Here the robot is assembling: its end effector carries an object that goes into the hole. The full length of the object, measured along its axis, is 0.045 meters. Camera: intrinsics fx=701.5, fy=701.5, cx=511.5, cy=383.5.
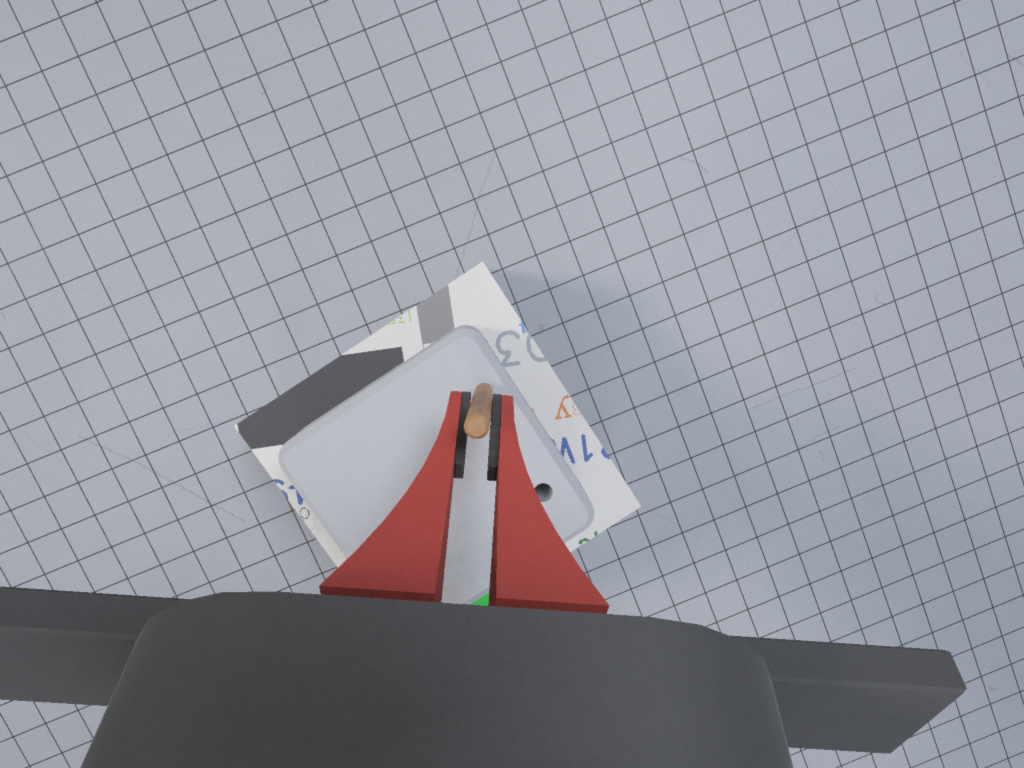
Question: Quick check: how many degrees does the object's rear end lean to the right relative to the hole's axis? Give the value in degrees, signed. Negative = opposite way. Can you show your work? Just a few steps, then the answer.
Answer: Tip at (484, 391)
30 mm back along its center line: (479, 412)
If it were straight, that would be at (486, 414)
The difference has a component of 7.2 px to the left
At about 5.41 px/mm, that's 7.2 / 5.41 = 1.3 mm
Its rear end leans asin(1.3 / 30) = 2° that way, so its tip points to the right
Answer: -2

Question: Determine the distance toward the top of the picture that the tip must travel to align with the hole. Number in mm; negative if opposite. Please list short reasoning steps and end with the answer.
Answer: Tip at (484, 391), hole at (543, 492)
Gap along the axis ≈ 0.2 mm
Pushed straight in, it lands at (484, 391)
Its miss has a component of 101.8 px toward the top of the picture
Scale that way ≈ 4.25 px/mm
Offset = 101.8 / 4.25 = 24.0 mm
Answer: -24.0

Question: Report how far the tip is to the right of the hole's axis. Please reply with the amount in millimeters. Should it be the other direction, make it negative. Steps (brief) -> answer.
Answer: Tip at (484, 391), hole at (543, 492)
Gap along the axis ≈ 0.2 mm
Pushed straight in, it lands at (484, 391)
Its miss has a component of 59.0 px to the left
Scale that way ≈ 4.33 px/mm
Offset = 59.0 / 4.33 = 13.6 mm
Answer: -13.6
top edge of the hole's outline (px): (543, 483)
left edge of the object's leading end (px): (477, 391)
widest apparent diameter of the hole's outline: 20 px
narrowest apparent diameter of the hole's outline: 19 px
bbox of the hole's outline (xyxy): [533, 483, 552, 502]
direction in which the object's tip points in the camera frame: [-0.01, -0.12, 0.99]
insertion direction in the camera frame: [-0.06, -0.13, 0.99]
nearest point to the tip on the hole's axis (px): (543, 492)
